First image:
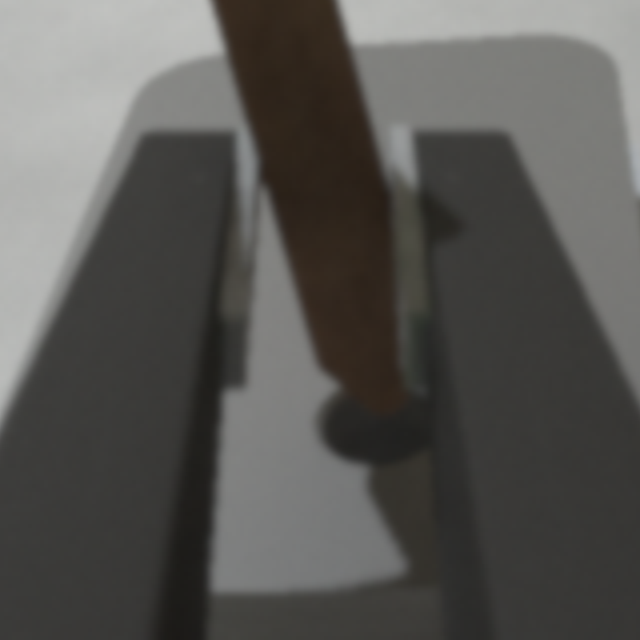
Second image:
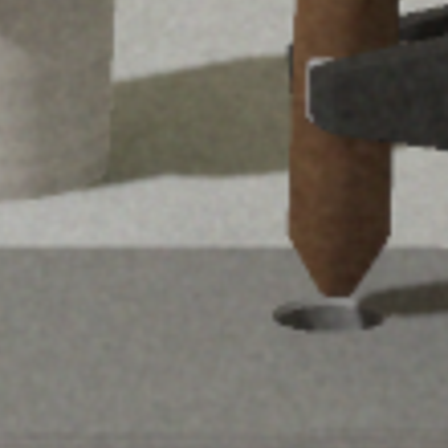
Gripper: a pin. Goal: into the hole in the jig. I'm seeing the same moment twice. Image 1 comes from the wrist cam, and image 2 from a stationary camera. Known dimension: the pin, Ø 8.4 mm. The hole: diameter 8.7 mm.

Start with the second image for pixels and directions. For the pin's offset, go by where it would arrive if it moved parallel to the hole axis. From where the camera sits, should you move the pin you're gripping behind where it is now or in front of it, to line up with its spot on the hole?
In front

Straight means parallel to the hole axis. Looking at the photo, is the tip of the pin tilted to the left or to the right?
To the left.

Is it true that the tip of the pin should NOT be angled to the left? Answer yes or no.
yes

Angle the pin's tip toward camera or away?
toward

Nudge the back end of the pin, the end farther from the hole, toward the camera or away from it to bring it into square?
Away from it

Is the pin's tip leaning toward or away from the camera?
It's leaning away from the camera.
